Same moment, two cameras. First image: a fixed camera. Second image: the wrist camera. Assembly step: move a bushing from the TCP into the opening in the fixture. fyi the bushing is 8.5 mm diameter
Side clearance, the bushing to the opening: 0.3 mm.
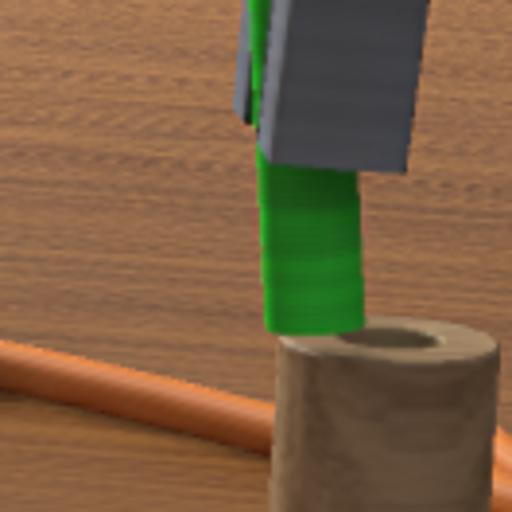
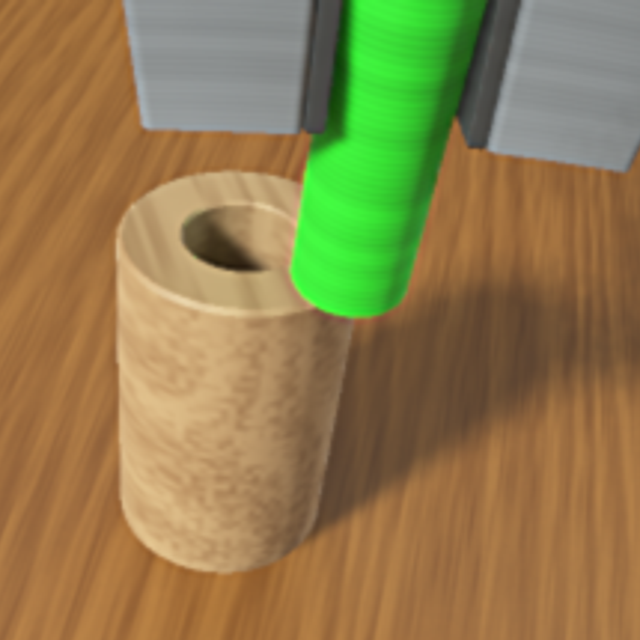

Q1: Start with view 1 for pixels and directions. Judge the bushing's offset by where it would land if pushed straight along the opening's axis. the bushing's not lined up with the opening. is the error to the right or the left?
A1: to the left

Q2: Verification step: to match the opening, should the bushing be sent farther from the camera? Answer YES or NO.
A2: YES

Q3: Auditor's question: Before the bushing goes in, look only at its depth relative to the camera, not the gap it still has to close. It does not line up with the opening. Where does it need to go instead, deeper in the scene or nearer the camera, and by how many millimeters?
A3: Deeper in the scene, 8.3 mm

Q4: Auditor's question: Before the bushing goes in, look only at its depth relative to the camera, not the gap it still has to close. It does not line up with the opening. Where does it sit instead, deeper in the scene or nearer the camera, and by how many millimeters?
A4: Nearer the camera, 8.3 mm

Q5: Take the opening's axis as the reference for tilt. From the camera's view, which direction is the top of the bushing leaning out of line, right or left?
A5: Left

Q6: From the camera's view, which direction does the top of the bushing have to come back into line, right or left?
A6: Right
